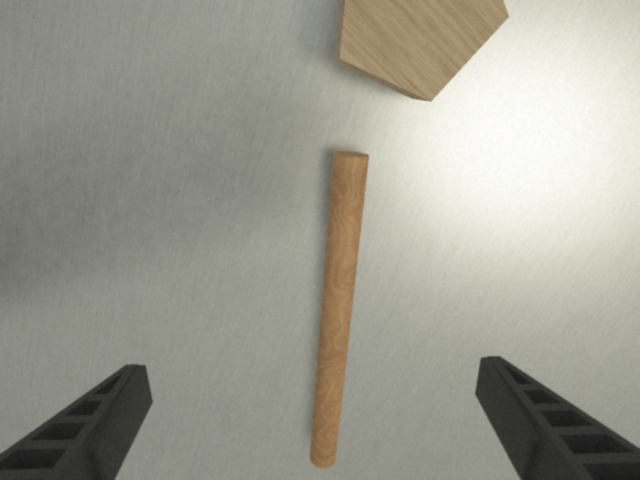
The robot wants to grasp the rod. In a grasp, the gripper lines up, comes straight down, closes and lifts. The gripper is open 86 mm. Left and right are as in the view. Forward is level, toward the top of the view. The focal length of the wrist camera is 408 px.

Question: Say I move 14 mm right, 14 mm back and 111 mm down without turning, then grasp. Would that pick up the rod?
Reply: No

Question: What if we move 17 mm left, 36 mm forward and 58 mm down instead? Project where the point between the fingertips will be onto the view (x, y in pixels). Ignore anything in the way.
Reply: [266, 192]

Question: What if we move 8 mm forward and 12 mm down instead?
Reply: [314, 329]
